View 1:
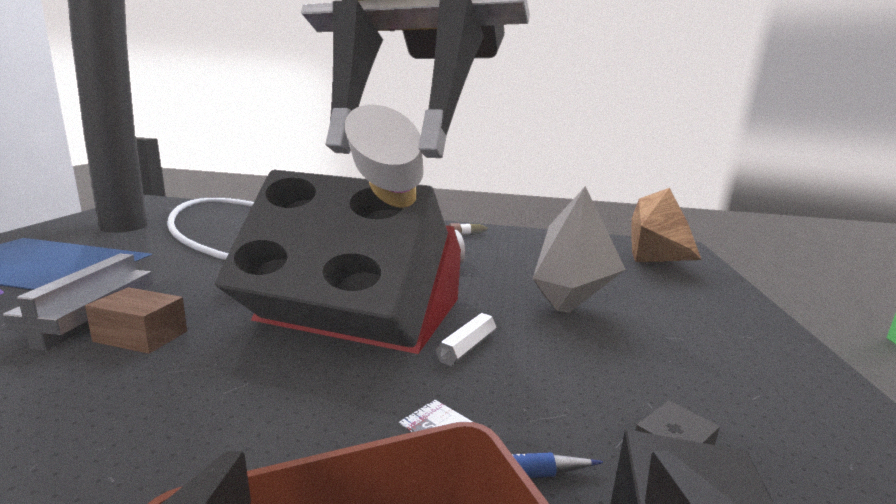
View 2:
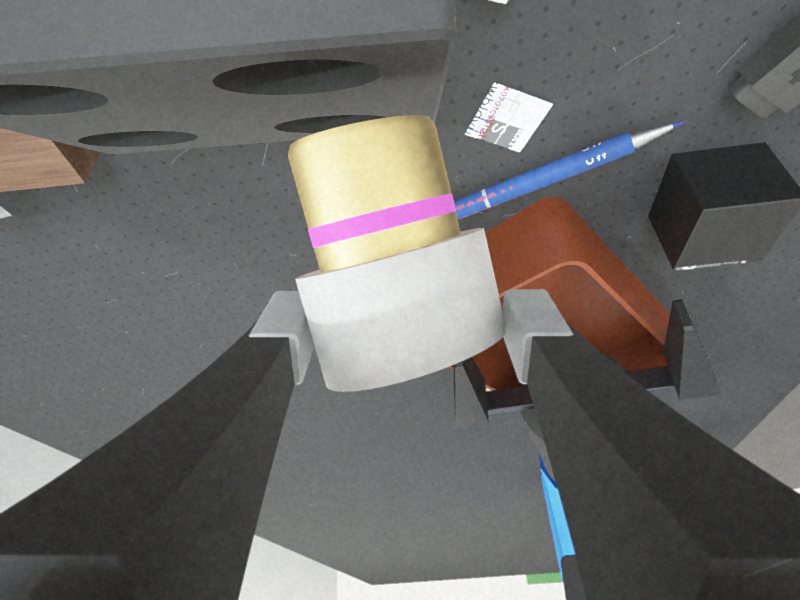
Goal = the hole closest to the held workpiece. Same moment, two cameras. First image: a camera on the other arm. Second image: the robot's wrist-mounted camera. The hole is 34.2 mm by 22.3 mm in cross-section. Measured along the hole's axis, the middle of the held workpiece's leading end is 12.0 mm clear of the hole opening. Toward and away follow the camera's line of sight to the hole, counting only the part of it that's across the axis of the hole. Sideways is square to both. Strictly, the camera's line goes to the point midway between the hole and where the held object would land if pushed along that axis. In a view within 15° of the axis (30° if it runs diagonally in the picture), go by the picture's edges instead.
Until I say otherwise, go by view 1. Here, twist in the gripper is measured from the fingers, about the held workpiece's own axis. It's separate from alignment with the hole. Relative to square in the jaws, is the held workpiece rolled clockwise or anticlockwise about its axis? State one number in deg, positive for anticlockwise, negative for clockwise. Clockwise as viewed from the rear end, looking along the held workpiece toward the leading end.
-28
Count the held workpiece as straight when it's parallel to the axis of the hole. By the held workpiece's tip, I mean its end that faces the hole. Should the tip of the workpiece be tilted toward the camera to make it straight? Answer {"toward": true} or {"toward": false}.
{"toward": true}
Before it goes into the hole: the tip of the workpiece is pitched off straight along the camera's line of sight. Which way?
Away from the lens
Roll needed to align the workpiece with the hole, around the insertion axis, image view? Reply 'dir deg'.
ccw 28
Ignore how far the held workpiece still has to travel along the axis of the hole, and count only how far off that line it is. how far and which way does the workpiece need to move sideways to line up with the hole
11.7 mm left
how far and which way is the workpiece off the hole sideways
11.7 mm right
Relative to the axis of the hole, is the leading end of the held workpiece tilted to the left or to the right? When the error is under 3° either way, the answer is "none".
left
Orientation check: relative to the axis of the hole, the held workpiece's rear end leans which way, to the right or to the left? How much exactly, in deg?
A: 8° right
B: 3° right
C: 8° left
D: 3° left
A
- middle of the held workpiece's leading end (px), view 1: (392, 188)
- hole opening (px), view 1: (376, 202)
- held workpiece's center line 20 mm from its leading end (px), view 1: (388, 167)
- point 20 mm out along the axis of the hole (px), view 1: (366, 182)
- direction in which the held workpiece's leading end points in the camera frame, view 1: [0.00, 0.43, 0.90]
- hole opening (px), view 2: (298, 79)
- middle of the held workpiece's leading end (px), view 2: (362, 132)
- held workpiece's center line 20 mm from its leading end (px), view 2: (387, 231)
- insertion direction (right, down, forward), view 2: [-0.07, -0.99, -0.15]
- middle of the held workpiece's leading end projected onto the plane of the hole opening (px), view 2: (357, 69)
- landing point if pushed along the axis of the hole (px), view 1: (398, 200)
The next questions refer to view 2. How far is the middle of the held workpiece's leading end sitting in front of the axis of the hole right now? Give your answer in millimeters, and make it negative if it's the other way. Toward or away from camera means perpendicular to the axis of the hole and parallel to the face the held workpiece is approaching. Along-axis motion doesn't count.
4.8
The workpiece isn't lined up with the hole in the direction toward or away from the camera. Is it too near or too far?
Too near
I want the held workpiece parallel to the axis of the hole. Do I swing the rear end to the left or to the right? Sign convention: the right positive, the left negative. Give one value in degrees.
-10
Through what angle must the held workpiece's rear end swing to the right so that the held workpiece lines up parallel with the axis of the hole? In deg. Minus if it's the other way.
-10
